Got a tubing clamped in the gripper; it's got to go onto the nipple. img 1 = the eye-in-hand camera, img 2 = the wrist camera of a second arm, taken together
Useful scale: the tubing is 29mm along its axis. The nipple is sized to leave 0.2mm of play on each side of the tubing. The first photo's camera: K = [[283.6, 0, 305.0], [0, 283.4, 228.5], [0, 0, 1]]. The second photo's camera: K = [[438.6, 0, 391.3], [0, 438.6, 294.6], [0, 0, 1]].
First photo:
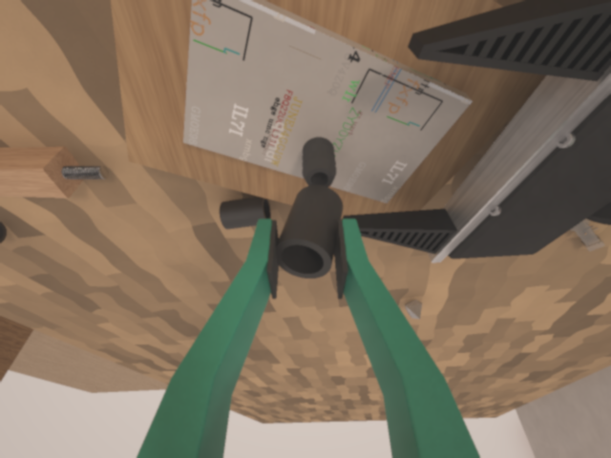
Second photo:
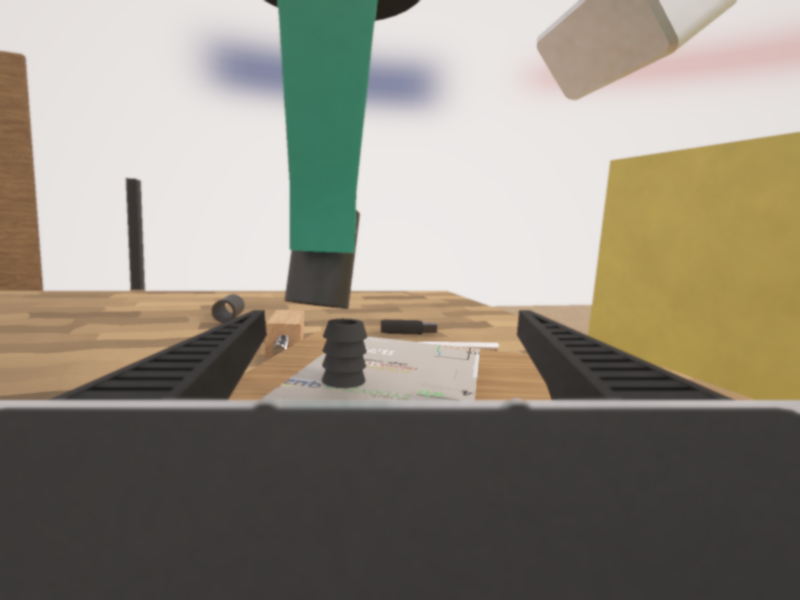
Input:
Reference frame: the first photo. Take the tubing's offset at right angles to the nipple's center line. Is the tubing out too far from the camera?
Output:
Yes
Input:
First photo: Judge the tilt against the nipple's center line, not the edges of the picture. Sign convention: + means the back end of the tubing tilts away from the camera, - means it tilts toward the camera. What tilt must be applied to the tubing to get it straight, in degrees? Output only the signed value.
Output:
+7
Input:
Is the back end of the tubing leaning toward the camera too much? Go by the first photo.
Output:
Yes
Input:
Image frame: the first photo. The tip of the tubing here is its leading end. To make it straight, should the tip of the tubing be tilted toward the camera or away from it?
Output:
The tip should be tilted 7° toward the camera.
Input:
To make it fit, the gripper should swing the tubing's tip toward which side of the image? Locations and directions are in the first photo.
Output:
Left
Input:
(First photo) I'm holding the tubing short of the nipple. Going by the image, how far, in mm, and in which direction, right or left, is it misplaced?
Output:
0.7 mm, left
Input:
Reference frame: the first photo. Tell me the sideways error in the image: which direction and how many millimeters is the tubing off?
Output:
Left, 0.7 mm
